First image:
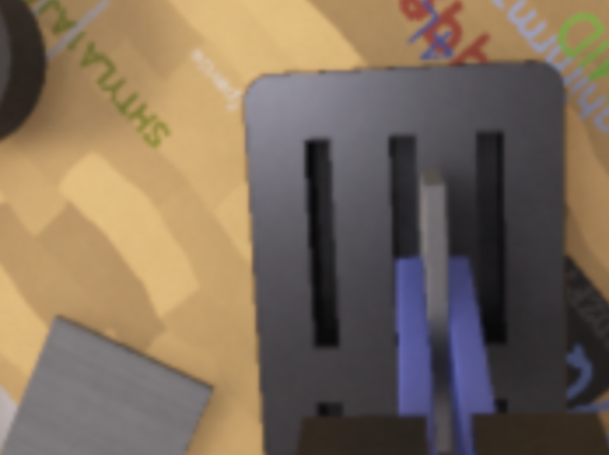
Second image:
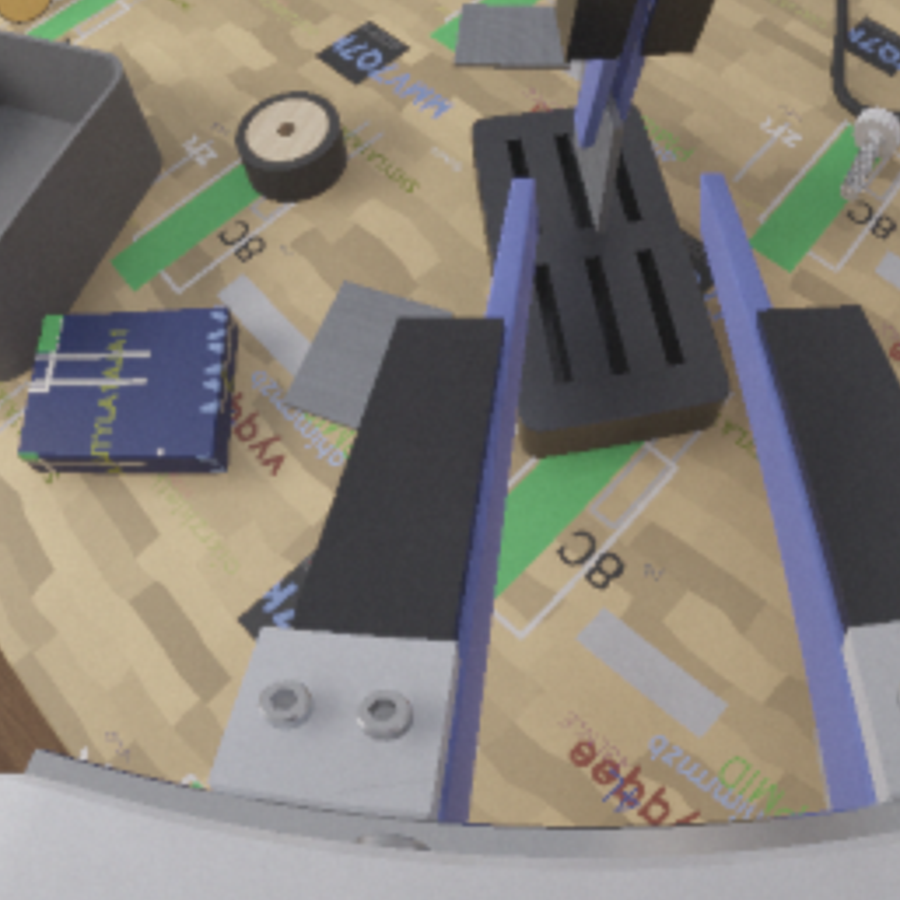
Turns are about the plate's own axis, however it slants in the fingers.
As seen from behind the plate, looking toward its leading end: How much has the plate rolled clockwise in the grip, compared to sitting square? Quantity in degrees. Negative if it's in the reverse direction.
0
